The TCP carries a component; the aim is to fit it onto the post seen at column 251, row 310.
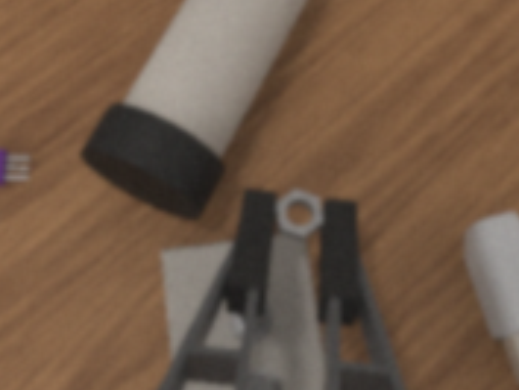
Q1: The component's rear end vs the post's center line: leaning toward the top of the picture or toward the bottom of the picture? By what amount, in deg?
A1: Can't tell exactly from this view: somewhere between 22.0° up and 8.0° down. I'd look again from closer, or from another side.
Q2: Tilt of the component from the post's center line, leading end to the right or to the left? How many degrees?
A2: Unclear from this view: somewhere between 7.0° left and 23.0° right. A closer look or another angle would help.
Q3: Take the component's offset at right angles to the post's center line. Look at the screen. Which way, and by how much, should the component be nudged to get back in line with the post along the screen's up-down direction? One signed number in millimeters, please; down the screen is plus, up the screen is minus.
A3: +21 mm
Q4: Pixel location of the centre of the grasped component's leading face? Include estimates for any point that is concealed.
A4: (298, 218)
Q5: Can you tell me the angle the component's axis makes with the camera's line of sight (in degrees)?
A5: 16.3
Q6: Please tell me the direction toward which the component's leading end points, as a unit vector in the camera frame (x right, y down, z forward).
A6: [-0.07, 0.31, 0.95]
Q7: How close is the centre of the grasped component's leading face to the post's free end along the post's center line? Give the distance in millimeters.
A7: Hard to tell from nearly end-on: roughly 0 to 9 mm. A look from the side would help.
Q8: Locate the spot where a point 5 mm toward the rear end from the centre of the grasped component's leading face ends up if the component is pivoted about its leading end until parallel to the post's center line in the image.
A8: (299, 212)
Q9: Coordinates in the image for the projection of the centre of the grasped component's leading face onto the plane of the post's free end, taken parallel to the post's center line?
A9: (297, 220)
